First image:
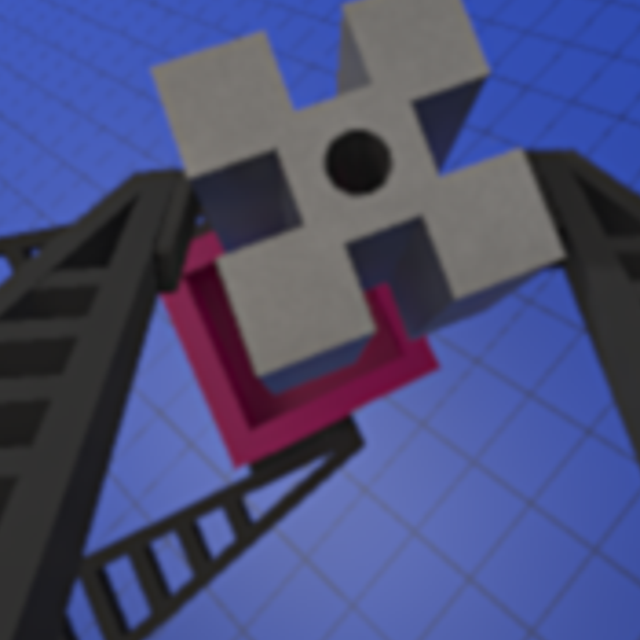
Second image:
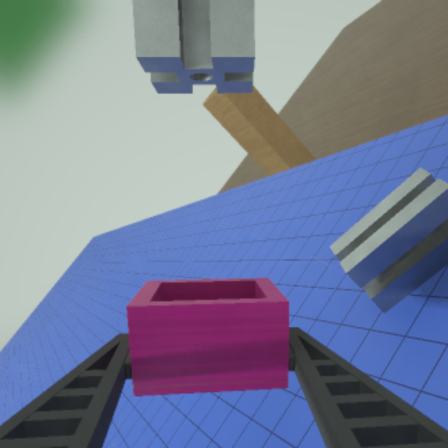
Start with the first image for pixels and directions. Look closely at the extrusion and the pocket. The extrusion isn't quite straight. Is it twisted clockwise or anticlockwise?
clockwise
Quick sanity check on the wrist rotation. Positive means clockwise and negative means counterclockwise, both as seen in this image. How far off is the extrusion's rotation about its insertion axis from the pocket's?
4°
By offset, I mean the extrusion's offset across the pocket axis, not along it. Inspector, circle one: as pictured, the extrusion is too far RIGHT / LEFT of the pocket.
Right
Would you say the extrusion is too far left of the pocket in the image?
No
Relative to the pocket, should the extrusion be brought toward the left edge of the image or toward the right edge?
It should be brought toward the left edge.
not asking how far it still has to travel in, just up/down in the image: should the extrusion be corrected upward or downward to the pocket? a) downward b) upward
a
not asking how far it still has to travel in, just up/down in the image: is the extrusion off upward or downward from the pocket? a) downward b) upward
b
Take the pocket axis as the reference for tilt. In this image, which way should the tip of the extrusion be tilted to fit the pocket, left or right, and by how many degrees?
Right, 3 degrees
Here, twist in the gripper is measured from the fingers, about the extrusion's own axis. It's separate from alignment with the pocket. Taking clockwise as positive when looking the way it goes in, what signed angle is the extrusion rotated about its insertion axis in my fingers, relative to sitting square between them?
-18°
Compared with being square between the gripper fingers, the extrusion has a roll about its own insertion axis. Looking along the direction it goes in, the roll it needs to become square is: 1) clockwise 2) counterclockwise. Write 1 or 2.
1
